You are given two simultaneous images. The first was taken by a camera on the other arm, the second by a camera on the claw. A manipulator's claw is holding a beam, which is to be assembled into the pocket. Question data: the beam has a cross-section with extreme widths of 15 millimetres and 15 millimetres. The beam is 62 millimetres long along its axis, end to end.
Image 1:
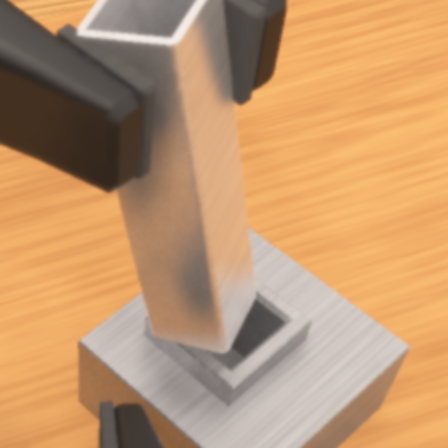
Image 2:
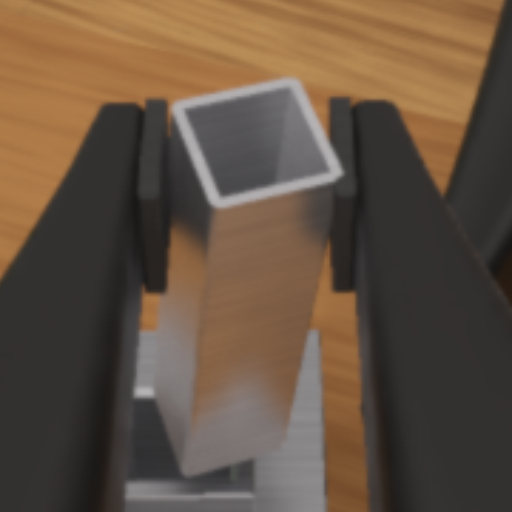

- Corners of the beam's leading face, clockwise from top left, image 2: [150, 385], [250, 358], [286, 448], [183, 478]
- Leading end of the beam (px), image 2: [217, 416]

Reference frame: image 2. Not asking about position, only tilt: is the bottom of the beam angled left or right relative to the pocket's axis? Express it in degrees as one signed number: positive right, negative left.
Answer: -5
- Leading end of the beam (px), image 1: [204, 314]
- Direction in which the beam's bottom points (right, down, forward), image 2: [-0.11, 0.62, 0.78]

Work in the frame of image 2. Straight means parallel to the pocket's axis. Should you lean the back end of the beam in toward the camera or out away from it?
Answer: away

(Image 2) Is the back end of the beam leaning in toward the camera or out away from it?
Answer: toward
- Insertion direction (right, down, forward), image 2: [0.00, 0.77, 0.64]
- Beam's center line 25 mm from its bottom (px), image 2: [231, 322]
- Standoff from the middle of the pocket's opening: 5.3 mm
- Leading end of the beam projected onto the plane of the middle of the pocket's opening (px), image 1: [201, 331]
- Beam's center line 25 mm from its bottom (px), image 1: [185, 213]

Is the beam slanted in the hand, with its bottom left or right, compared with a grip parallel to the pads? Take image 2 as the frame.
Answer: Left
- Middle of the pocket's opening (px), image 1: [228, 318]

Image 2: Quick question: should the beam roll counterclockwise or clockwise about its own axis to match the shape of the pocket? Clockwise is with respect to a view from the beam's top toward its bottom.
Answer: Clockwise

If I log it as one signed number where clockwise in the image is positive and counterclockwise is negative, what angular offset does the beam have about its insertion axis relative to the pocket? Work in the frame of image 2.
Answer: -20°
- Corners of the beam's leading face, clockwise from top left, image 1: [183, 276], [258, 292], [226, 354], [149, 335]

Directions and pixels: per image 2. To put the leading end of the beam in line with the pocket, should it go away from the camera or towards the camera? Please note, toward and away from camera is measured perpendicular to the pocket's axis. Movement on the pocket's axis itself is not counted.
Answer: Away

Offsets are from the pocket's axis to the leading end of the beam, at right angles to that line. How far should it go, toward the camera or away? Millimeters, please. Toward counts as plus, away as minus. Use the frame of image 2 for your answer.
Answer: -2.0 mm
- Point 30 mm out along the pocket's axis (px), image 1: [251, 206]

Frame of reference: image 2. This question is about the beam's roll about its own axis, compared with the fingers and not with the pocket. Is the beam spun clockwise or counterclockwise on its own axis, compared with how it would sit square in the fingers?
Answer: Counterclockwise
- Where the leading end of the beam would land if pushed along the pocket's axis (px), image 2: [219, 441]
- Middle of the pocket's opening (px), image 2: [177, 433]
